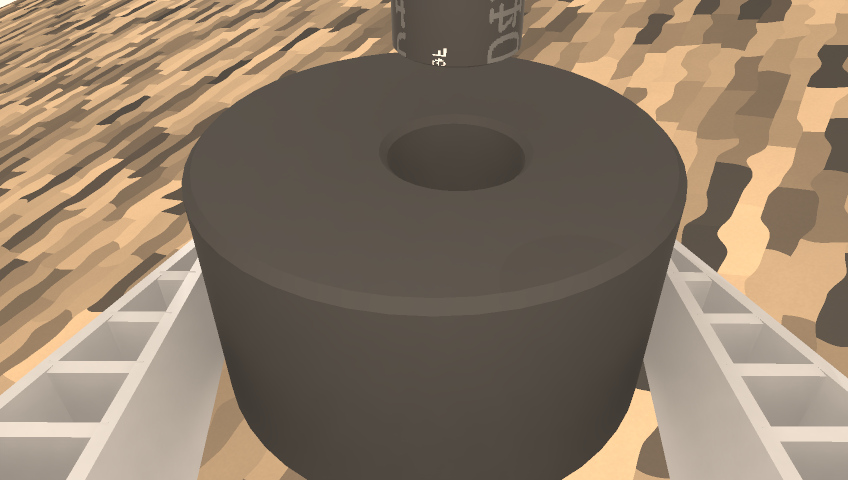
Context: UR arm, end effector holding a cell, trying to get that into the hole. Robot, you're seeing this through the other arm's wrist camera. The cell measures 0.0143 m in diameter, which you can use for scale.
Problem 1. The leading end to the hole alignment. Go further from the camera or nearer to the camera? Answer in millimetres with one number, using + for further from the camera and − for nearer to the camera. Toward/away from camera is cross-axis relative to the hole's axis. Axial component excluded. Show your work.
Leading end at (456, 44), hole at (455, 149)
Gap along the axis ≈ 11.6 mm
Pushed straight in, it lands at (454, 136)
Its miss has a component of 12.3 px further from the camera
Scale that way ≈ 4.08 px/mm
Offset = 12.3 / 4.08 = 3.0 mm
Final answer: -3.0
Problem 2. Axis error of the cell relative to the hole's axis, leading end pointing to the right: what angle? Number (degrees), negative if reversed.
0
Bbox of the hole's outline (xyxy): [386, 117, 525, 186]
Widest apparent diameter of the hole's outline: 139 px
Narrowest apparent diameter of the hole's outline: 69 px
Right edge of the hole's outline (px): (525, 150)
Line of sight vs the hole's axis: 61°
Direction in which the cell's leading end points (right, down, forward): [0.01, 0.80, 0.60]
